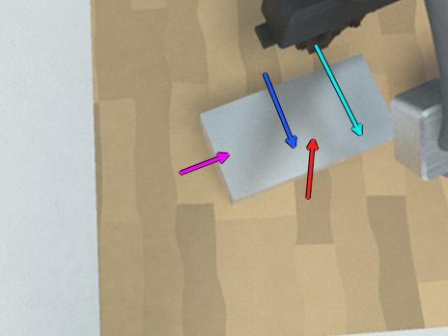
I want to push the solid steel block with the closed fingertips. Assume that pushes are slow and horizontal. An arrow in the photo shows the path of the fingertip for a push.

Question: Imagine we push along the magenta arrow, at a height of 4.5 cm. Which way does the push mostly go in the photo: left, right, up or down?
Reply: right

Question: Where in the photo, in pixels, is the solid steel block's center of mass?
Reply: (291, 135)

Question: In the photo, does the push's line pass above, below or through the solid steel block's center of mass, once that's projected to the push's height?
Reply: Through it

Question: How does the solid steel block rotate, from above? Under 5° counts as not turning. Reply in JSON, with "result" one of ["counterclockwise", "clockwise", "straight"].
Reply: {"result": "straight"}
